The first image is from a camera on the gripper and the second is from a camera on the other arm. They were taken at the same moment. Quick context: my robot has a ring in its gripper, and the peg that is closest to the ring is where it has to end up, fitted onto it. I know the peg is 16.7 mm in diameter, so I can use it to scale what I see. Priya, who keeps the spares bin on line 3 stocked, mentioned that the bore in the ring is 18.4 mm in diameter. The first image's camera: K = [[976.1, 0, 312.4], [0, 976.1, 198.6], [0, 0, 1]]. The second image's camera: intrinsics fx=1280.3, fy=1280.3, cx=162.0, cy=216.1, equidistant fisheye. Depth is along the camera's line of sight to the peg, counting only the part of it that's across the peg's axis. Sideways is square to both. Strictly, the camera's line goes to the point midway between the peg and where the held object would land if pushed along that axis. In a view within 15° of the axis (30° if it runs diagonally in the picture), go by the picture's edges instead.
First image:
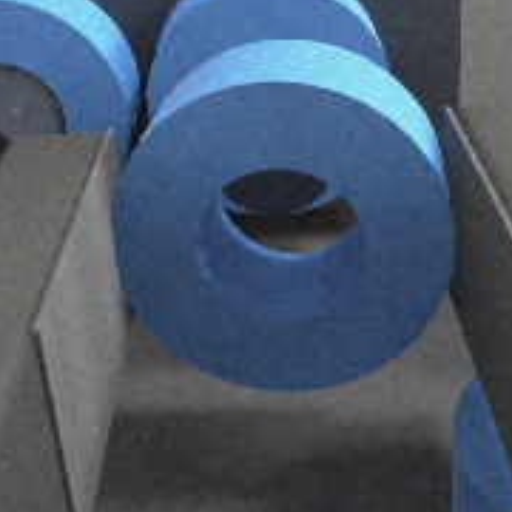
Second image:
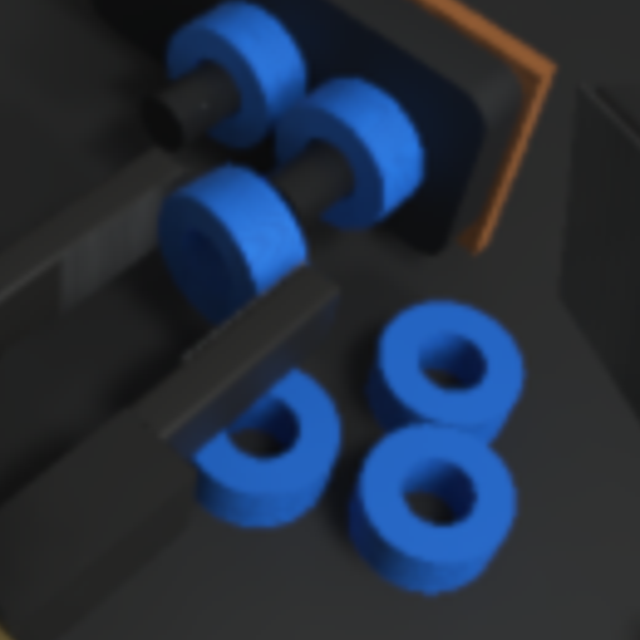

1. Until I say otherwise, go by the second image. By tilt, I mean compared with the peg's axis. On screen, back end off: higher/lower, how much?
Higher, 6°
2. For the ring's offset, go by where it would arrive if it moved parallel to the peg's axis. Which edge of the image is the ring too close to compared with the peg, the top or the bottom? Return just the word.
bottom
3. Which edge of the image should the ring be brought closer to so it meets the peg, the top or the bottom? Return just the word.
top
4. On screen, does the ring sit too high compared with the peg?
No
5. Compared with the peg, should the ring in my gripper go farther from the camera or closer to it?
It should go farther from the camera.
